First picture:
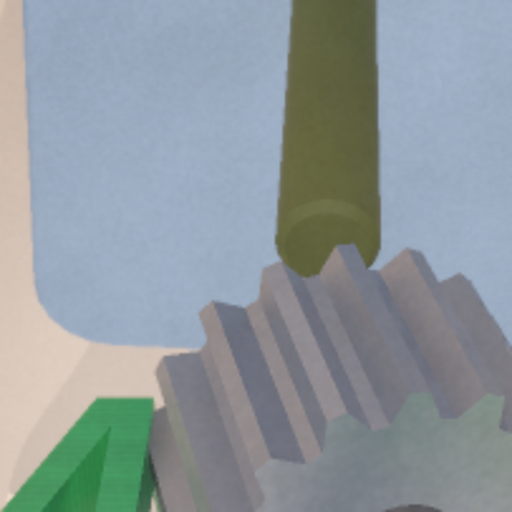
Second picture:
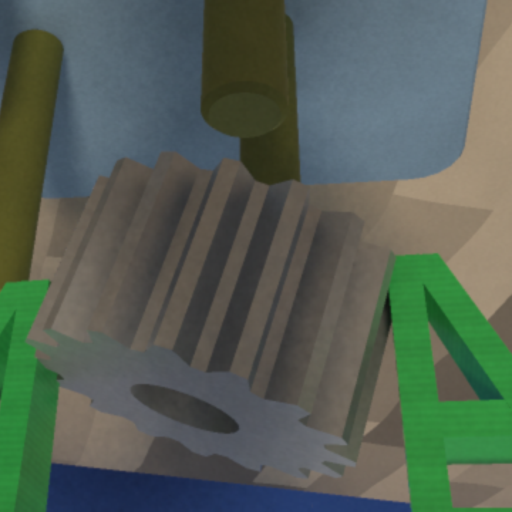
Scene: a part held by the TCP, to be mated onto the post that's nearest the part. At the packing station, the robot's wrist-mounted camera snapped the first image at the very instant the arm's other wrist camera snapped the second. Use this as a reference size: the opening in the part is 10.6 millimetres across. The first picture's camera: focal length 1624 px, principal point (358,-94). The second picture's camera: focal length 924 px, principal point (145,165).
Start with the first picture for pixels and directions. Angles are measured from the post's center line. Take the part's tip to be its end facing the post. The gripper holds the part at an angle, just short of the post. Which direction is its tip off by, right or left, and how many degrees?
Left, 18 degrees
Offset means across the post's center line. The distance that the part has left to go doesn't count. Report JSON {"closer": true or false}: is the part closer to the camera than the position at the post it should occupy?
{"closer": false}
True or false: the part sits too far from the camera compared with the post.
True
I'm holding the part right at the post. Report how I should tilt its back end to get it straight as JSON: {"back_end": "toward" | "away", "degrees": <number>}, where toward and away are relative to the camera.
{"back_end": "away", "degrees": 3}
